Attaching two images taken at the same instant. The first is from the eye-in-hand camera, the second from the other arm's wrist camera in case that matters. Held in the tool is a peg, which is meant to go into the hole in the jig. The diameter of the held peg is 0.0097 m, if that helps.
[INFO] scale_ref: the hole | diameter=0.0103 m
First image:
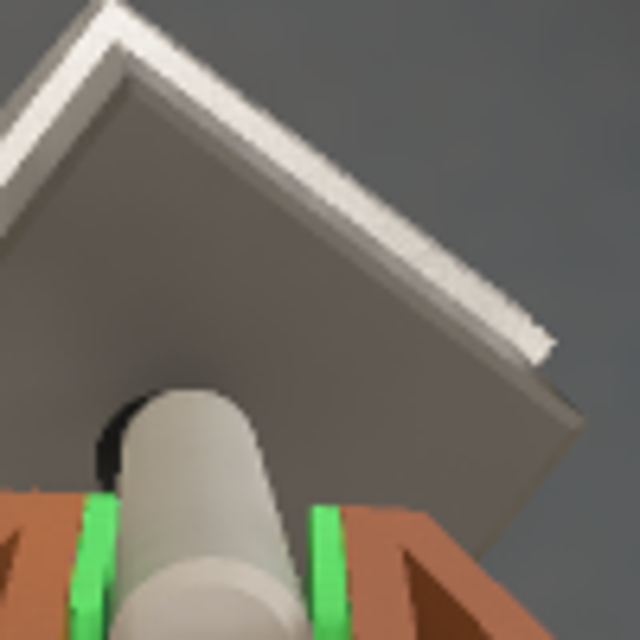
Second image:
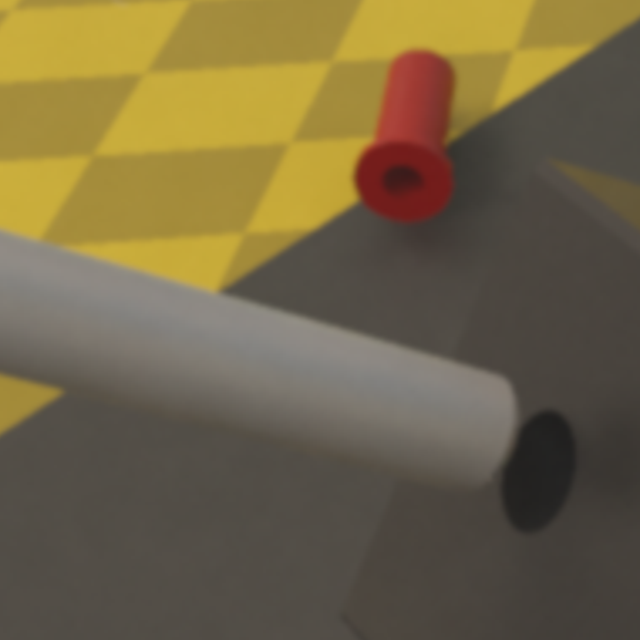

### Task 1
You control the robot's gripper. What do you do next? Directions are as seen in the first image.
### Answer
Tilt the peg's back end 2° right and 5° toward the bottom of the picture, pivoting on its leading end. Move the peg 0.2 cm left and 0.2 cm toward the bottom of the picture. Then guide it straight in.
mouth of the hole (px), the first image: (164, 461)
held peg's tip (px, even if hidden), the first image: (189, 454)
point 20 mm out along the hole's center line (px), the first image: (179, 525)
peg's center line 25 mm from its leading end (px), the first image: (194, 504)
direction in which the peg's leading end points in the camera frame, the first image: [-0.04, -0.08, 1.00]
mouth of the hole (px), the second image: (538, 471)
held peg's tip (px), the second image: (491, 437)
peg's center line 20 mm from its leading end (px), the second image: (241, 368)
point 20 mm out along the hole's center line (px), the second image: (300, 426)
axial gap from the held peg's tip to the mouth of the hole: 0.5 cm
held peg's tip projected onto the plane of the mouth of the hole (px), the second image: (550, 448)
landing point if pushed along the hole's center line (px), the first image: (185, 439)
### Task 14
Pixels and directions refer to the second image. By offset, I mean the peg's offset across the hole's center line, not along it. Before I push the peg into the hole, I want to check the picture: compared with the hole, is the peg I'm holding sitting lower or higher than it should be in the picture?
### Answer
higher
